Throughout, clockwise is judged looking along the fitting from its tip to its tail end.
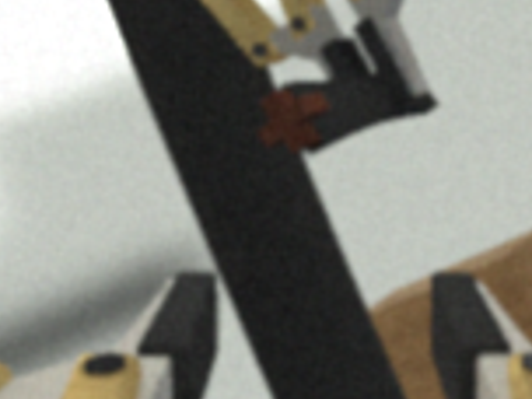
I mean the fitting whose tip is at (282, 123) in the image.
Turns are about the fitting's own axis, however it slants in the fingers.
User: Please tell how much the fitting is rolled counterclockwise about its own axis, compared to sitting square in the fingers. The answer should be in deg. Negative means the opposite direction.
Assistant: 7
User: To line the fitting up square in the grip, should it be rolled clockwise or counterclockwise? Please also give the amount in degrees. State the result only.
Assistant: clockwise, 7°
